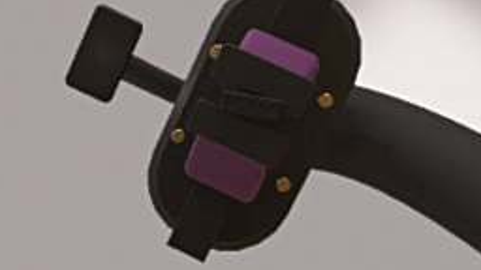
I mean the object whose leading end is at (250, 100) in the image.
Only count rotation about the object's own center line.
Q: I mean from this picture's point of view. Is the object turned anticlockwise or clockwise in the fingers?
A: Anticlockwise

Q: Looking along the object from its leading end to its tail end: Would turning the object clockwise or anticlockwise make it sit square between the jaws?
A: Clockwise

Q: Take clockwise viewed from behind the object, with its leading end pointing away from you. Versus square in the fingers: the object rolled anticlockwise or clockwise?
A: Clockwise

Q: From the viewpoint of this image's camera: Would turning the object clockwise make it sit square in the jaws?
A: Yes
